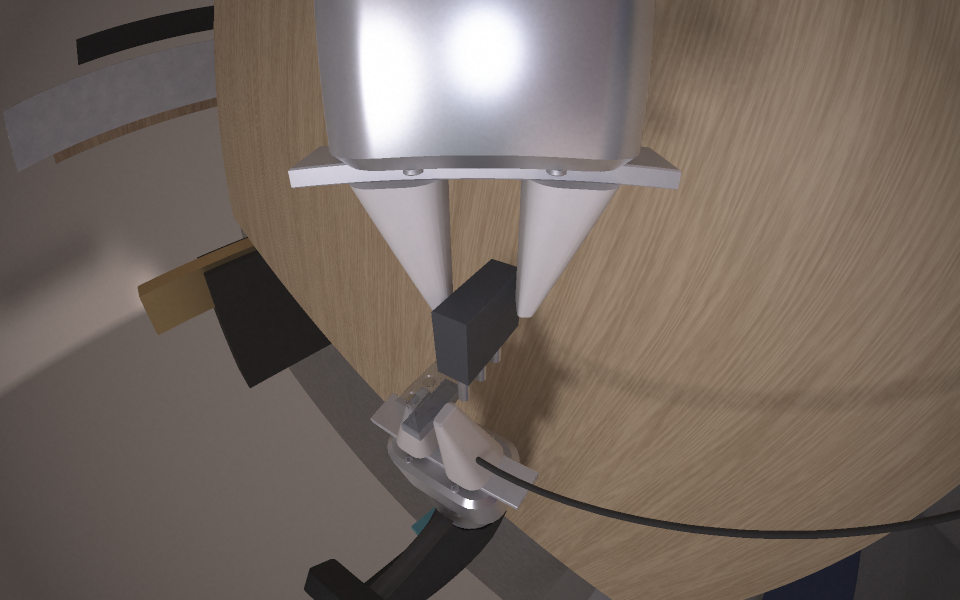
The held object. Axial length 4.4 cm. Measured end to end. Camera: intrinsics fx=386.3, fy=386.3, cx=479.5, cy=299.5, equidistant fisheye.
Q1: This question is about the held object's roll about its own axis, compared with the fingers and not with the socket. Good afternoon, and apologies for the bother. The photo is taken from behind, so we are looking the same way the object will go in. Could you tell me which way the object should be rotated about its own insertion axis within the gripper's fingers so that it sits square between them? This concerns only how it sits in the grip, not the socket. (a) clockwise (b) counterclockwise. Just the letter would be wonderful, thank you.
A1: b
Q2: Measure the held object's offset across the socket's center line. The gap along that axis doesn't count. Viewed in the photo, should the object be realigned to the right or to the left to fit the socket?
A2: Left
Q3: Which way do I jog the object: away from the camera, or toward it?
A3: away
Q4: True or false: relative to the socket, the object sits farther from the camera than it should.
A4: False
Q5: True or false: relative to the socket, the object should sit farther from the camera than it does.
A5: True
